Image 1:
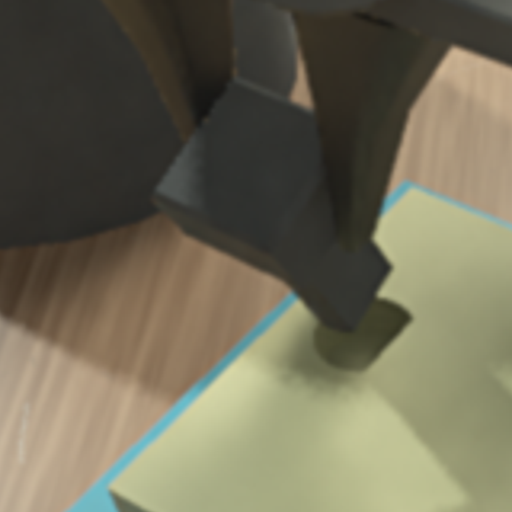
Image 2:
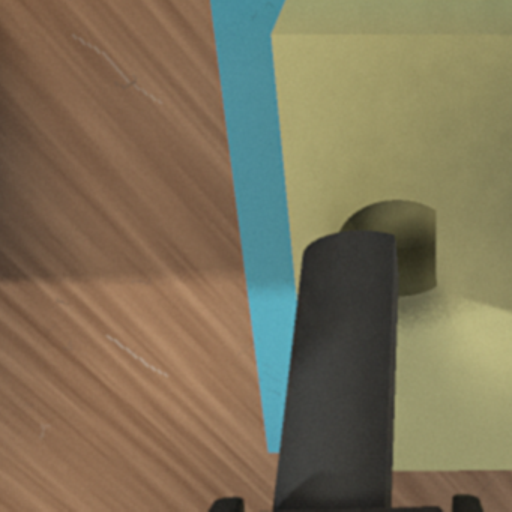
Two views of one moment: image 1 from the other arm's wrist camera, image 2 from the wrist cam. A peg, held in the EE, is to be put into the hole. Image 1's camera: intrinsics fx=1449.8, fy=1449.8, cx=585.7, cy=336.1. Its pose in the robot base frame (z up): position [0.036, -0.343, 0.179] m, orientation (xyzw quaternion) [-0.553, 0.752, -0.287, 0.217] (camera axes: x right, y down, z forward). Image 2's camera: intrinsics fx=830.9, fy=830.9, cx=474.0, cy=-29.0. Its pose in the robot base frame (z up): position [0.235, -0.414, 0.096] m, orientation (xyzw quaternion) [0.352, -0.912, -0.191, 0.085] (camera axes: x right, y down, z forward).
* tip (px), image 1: [352, 289]
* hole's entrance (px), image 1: [364, 333]
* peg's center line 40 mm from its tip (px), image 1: [250, 160]
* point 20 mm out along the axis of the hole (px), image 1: [347, 239]
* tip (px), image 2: [362, 258]
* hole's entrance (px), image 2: [398, 249]
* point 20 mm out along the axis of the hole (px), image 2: [386, 385]
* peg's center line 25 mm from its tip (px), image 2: [347, 500]
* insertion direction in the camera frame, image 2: [-0.02, -0.41, 0.91]
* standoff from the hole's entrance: 4.9 mm
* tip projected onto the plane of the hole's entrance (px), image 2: [366, 230]
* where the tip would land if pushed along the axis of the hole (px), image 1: [356, 311]
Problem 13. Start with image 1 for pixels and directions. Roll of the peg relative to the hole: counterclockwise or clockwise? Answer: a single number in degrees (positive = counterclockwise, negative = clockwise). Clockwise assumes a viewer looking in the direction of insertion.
0
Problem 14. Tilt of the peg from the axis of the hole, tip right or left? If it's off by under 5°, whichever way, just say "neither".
right
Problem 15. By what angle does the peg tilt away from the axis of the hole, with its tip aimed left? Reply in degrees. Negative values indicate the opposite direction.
-14
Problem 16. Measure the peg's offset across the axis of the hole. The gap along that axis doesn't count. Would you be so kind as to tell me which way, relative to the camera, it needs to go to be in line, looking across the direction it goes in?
Toward the camera
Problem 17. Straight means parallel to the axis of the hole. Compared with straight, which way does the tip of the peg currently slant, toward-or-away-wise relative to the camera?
Away from the camera
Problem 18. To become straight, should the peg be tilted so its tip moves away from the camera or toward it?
It should be tilted so its tip moves toward the camera.
